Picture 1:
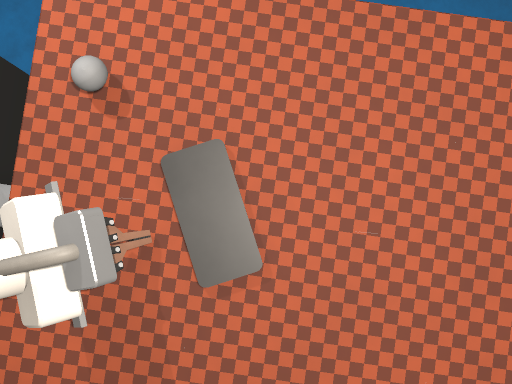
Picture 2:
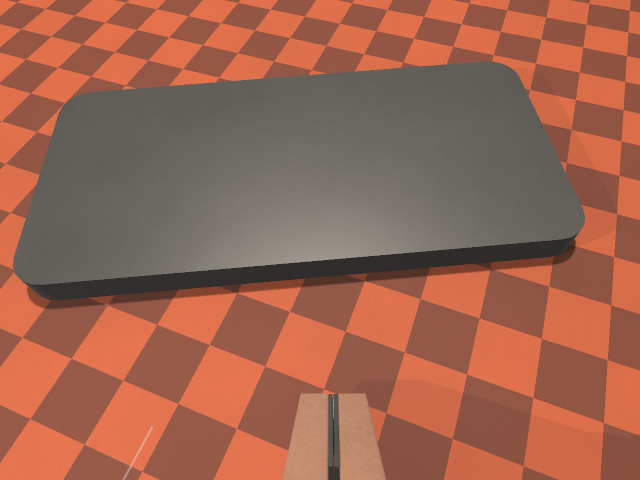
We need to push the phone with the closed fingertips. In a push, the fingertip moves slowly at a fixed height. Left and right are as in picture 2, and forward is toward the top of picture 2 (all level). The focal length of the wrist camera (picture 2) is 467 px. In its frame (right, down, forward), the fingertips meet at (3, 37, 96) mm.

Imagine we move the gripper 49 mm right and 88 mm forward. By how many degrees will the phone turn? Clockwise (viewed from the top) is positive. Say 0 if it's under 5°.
-32
